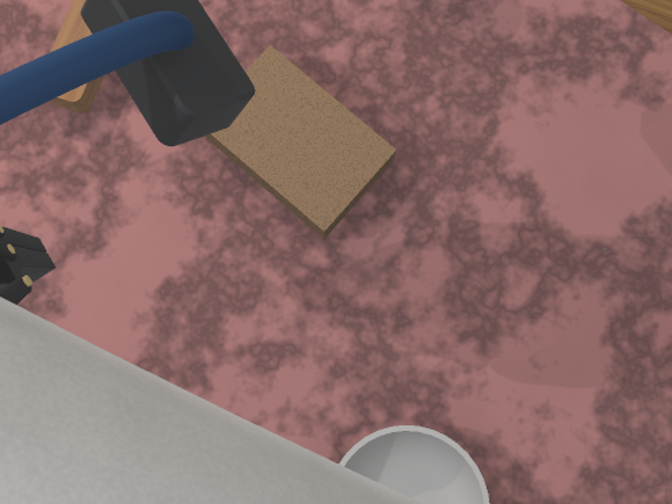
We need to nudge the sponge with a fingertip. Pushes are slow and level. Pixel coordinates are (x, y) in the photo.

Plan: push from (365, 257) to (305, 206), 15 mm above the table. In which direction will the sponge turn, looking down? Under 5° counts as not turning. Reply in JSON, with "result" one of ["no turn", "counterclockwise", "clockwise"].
{"result": "clockwise"}
